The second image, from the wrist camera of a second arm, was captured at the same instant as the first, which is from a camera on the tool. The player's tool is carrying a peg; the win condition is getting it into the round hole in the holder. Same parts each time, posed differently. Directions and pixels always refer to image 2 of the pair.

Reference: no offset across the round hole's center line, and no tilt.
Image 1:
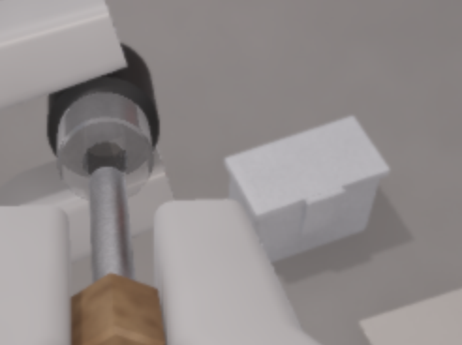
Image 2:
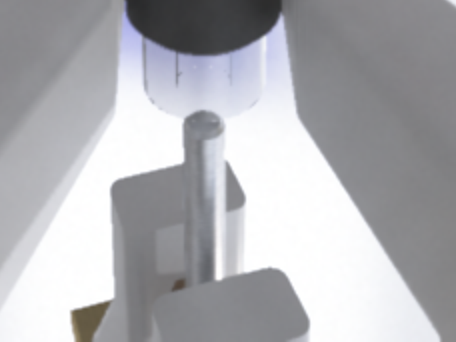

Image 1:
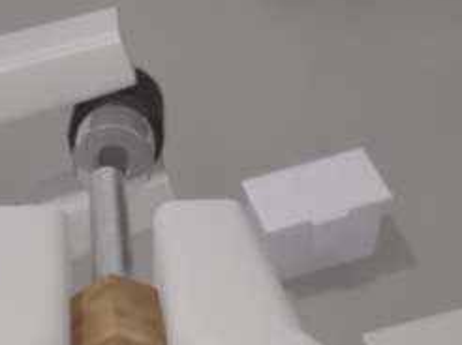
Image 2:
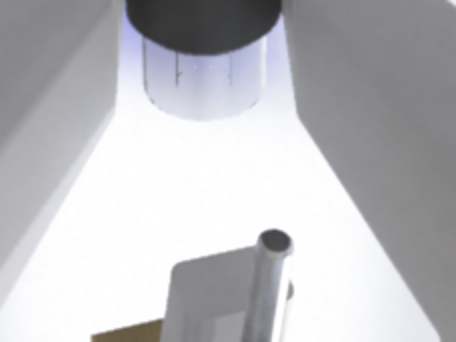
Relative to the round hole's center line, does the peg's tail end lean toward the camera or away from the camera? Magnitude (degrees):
Away, 3.1°
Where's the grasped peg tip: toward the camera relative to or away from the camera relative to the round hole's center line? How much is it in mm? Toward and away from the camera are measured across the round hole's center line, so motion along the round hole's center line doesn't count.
Away, 3.8 mm
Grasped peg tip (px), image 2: (276, 240)
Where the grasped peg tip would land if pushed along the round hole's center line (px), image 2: (283, 63)

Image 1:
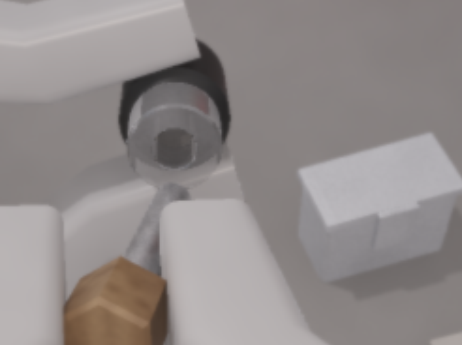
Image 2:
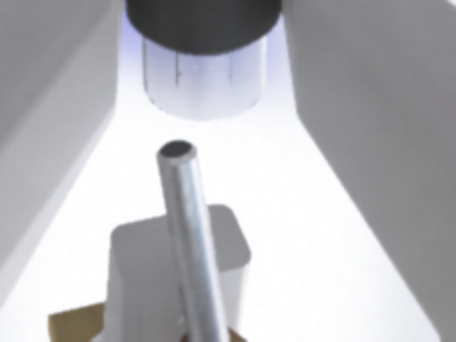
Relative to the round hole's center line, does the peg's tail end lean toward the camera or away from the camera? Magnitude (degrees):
Toward, 8.3°
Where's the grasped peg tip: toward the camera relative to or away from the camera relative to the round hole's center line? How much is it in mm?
Toward, 1.0 mm
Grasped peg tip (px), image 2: (175, 148)
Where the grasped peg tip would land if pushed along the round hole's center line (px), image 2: (174, 91)

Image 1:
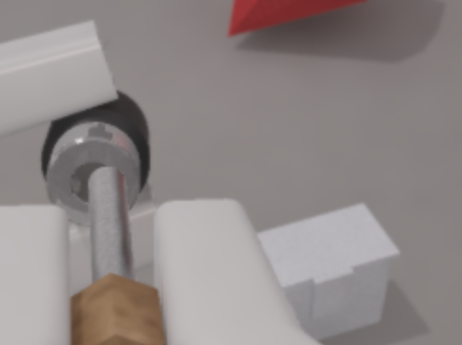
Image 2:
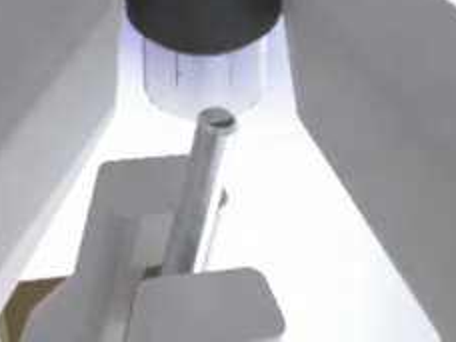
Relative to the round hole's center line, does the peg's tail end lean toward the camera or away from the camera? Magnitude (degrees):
Toward, 0.6°
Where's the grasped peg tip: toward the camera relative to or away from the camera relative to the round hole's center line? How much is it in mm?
Away, 2.8 mm
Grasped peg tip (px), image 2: (219, 117)
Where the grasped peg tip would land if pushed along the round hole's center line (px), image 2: (219, 67)

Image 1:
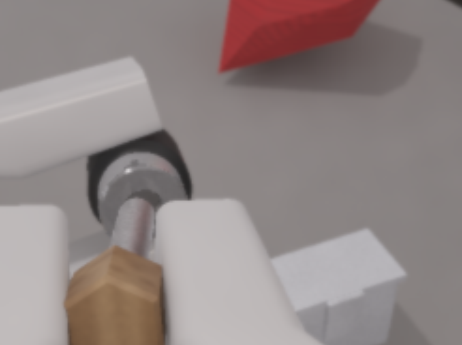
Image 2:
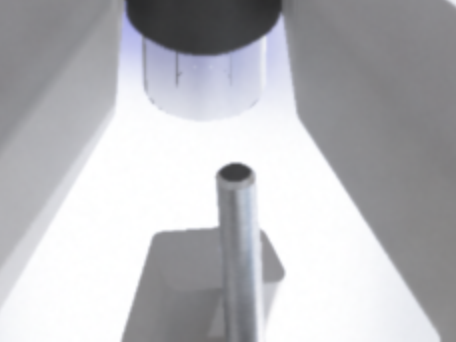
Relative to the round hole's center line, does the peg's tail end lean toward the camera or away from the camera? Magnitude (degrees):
Toward, 5.8°
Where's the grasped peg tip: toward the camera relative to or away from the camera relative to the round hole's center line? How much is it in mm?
Toward, 0.5 mm
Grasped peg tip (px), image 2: (235, 171)
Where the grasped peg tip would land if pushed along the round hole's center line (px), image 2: (236, 87)
